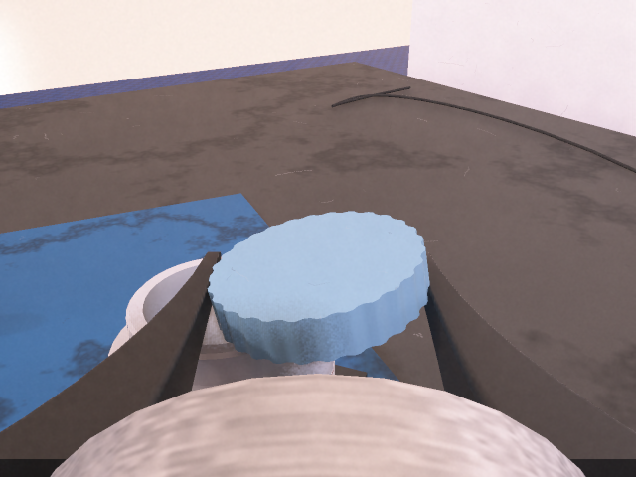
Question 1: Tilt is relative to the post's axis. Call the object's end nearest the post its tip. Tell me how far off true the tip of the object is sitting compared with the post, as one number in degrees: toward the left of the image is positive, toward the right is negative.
-10°
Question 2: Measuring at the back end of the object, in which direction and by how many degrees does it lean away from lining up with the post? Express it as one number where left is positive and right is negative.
+10°
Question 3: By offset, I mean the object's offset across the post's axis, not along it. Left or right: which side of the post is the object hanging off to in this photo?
right
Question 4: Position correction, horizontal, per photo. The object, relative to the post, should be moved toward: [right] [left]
Left
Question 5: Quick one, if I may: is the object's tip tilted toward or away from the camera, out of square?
Toward
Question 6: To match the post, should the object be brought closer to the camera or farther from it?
Farther
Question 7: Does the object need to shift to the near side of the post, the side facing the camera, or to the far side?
far
